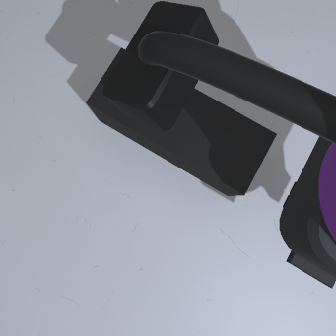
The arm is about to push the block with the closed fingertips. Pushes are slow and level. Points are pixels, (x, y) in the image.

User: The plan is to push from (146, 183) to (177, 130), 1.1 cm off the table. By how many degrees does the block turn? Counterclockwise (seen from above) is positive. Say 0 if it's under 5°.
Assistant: 0
